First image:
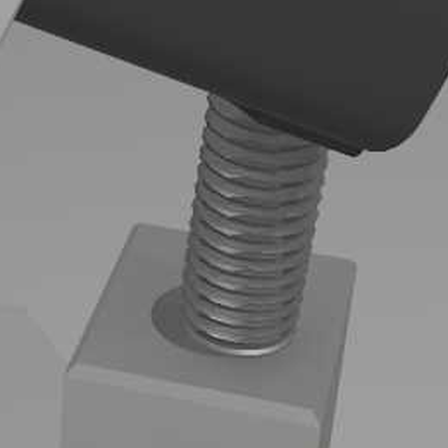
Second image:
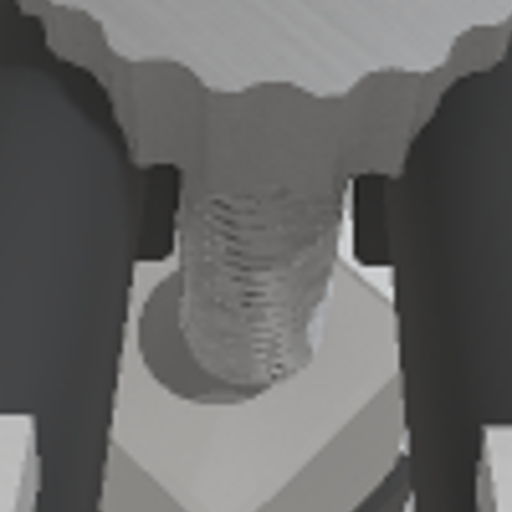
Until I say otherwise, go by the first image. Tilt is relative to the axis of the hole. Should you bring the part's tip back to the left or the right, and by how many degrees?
The right, 2°

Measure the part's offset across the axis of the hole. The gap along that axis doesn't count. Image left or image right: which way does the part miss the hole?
Image right

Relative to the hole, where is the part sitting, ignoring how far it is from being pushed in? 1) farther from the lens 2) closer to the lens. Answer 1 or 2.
2
